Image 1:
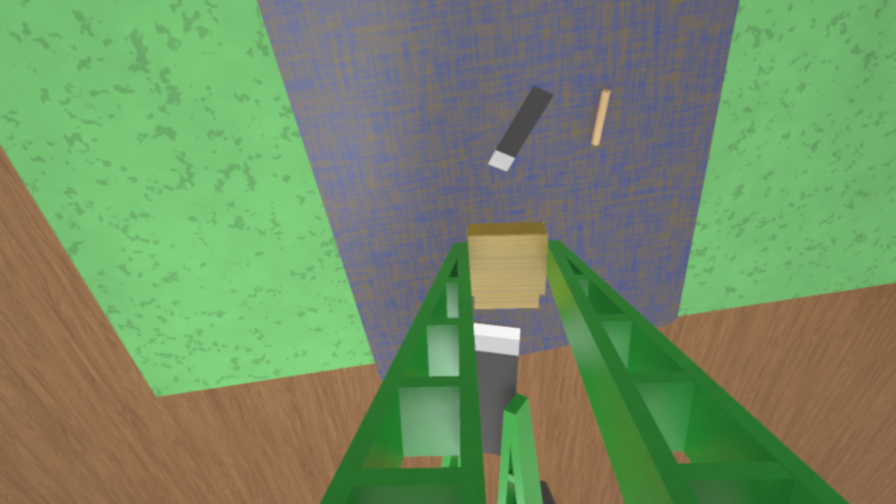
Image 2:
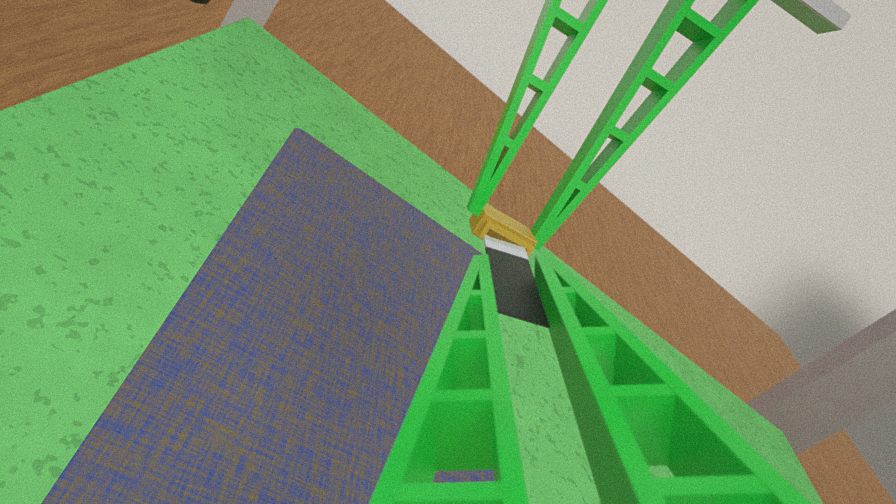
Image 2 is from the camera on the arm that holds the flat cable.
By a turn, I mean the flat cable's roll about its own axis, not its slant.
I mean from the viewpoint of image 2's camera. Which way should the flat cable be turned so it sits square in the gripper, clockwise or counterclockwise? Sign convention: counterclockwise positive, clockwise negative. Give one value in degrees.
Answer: +20.3
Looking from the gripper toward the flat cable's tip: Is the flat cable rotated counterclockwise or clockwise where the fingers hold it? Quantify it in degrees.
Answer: 20.3° clockwise
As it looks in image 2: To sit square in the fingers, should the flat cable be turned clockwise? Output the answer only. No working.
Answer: No
